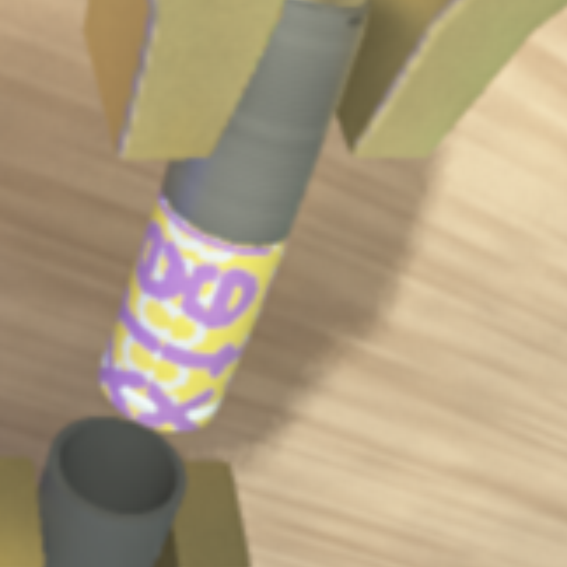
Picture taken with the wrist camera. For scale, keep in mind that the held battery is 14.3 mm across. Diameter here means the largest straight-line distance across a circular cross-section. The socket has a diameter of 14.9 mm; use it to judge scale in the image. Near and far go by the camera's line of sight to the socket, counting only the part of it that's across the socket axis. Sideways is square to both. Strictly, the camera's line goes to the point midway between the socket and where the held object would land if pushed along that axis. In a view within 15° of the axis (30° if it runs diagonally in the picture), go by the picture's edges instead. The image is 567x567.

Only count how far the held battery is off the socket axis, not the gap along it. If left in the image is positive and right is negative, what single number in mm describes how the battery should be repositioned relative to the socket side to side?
+1 mm
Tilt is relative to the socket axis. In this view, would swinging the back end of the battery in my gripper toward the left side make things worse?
No
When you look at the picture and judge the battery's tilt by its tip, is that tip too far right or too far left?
The tip is too far left.
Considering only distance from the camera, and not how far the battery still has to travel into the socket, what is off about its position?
It is too far from the camera
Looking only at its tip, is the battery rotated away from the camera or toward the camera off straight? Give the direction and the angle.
Toward the camera, 3°
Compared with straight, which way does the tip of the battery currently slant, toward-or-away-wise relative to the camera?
Toward the camera
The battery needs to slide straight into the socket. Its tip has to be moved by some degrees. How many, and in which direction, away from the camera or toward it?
3 degrees, away from the camera.
